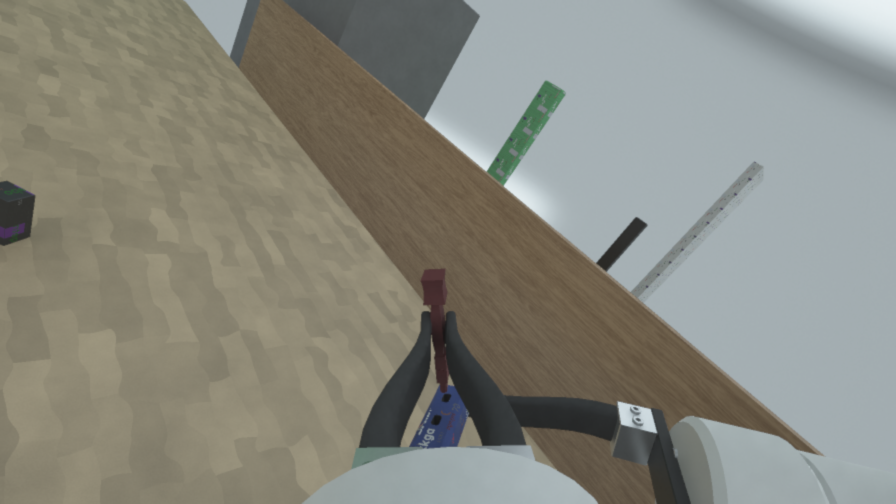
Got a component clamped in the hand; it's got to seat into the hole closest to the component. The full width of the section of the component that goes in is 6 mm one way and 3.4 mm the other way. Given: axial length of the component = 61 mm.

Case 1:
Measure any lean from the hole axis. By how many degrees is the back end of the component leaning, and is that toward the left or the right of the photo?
3°, toward the left.
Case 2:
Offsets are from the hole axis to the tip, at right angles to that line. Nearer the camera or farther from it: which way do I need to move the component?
Farther from it.
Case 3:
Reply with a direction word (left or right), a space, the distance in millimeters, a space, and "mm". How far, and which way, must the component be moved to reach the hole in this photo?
right 0.9 mm
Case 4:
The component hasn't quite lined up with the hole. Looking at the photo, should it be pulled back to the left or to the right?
It should be pulled back to the right.
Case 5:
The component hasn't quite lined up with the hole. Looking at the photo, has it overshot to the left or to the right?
It has overshot to the left.
